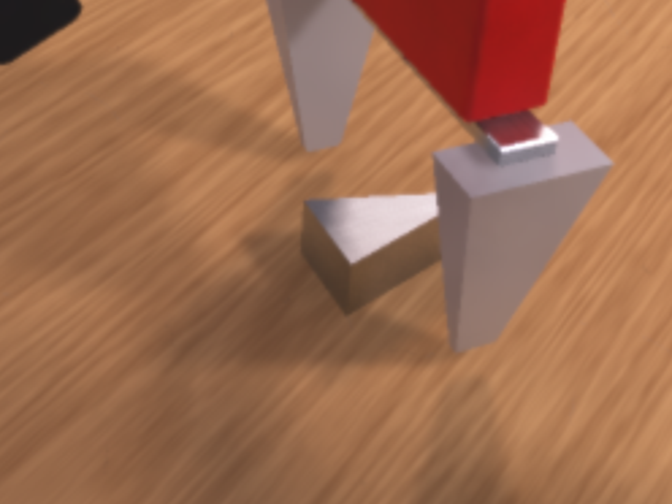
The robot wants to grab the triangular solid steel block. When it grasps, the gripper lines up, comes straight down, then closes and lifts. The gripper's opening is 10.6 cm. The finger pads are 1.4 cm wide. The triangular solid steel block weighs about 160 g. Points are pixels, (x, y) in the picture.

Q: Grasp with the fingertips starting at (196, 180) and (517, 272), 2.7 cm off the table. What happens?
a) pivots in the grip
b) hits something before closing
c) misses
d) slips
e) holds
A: c
